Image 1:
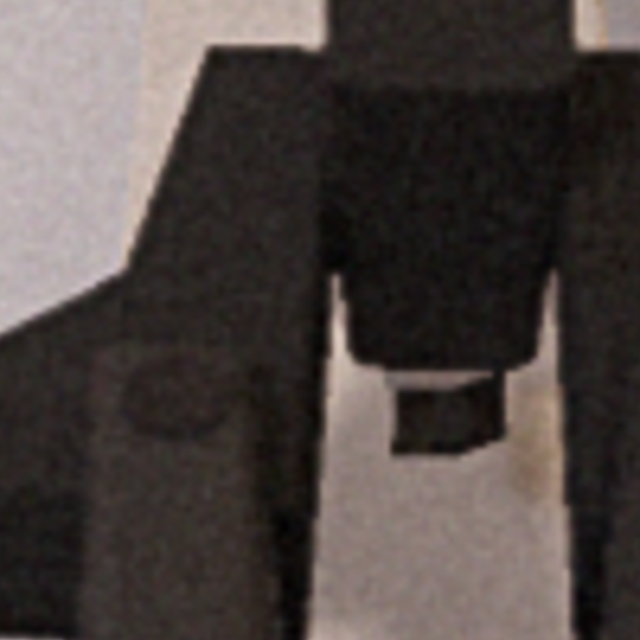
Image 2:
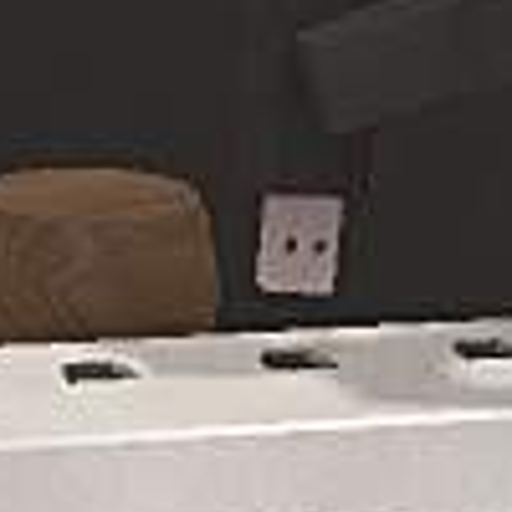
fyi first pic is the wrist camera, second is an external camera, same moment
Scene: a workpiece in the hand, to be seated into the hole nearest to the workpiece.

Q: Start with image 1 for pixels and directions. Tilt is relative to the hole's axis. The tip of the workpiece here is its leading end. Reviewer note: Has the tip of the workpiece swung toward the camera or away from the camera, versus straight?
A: The tip has swung 4° away from the camera.
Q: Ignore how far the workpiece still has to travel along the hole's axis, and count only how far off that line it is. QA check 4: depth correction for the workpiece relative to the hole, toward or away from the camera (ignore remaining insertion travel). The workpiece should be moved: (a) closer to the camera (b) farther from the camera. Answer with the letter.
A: a
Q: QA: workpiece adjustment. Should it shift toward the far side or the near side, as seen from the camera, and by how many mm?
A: Near side, 1.1 mm
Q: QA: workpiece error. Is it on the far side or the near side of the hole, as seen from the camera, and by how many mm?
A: Far side, 1.1 mm
